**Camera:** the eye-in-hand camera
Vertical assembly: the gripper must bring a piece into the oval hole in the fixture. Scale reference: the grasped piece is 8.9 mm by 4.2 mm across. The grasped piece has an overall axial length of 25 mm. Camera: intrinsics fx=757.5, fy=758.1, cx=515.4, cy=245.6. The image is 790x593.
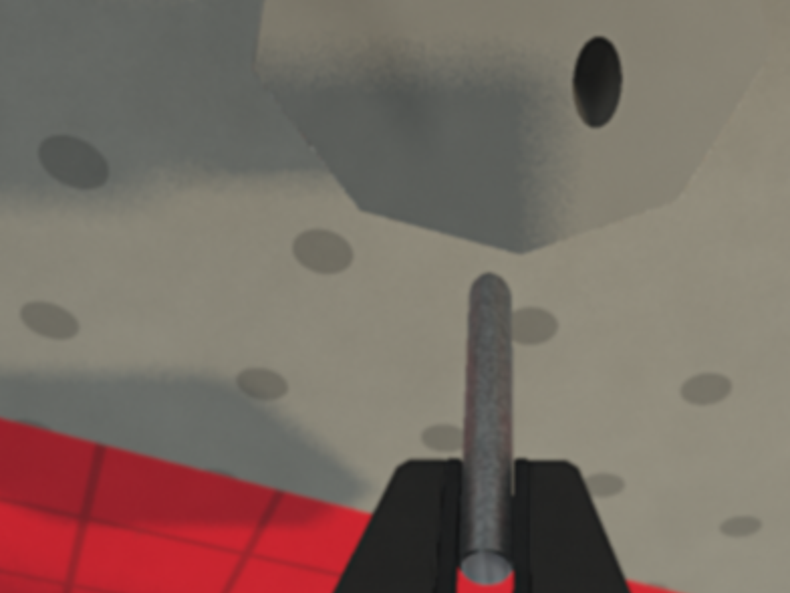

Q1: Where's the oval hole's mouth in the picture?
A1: [597, 84]

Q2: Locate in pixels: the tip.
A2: [490, 299]

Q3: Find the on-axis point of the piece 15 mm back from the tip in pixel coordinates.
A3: [488, 447]

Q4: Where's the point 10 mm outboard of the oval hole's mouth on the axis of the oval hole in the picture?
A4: [606, 146]

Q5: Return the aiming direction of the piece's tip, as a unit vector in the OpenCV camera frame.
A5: [-0.01, -0.78, 0.62]

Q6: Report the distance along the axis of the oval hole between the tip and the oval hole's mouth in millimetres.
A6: 9.2 mm

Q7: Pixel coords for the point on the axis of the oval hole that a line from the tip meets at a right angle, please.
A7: [605, 141]

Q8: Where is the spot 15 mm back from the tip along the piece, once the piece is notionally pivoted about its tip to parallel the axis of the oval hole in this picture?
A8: [484, 430]

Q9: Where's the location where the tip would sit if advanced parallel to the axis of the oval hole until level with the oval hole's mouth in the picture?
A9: [493, 236]

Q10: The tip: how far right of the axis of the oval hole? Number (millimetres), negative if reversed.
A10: -10.5

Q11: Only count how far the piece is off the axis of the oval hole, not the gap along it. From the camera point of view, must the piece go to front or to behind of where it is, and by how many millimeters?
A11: To front, 17.5 mm

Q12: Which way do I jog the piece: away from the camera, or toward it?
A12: toward

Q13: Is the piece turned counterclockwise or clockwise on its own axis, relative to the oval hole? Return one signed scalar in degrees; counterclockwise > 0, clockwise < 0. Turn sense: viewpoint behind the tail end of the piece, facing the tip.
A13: -3

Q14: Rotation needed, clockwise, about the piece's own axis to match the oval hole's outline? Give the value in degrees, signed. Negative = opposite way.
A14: -3

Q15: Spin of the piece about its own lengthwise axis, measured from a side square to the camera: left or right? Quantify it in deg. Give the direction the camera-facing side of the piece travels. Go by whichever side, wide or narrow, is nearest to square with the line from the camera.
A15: 2° left

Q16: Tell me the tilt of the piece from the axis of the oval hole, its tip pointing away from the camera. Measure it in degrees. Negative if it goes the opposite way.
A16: -10

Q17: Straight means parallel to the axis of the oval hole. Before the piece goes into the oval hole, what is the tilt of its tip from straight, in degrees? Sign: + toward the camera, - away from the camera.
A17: +10°
